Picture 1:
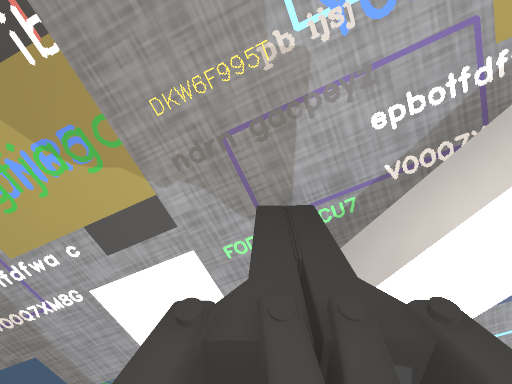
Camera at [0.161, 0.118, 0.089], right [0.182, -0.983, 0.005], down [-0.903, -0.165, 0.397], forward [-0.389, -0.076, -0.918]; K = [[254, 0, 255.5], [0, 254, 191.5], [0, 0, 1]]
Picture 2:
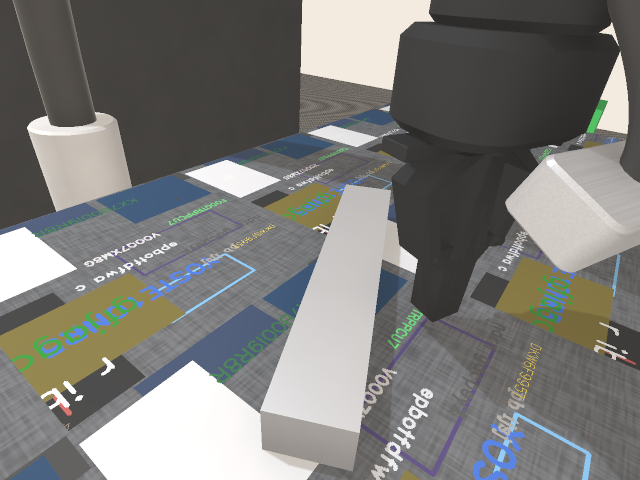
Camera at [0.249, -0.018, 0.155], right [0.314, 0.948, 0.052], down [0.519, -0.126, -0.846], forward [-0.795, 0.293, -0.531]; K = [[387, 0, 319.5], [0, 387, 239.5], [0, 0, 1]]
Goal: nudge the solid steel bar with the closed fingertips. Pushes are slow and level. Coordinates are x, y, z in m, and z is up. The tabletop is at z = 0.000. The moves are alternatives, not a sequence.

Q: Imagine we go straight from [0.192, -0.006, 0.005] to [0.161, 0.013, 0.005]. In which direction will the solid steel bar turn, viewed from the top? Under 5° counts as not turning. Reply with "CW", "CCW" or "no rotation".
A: no rotation

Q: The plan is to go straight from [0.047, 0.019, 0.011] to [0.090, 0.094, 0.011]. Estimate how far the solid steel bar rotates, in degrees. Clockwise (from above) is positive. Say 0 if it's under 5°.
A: 29

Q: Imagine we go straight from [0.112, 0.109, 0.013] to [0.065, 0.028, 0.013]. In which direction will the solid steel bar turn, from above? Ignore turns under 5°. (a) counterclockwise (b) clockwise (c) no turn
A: b

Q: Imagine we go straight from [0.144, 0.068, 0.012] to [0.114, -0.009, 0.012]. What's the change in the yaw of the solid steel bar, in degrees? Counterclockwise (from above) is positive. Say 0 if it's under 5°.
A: -33

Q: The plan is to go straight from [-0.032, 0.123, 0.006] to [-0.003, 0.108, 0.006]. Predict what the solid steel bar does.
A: It slides along with almost no turn.
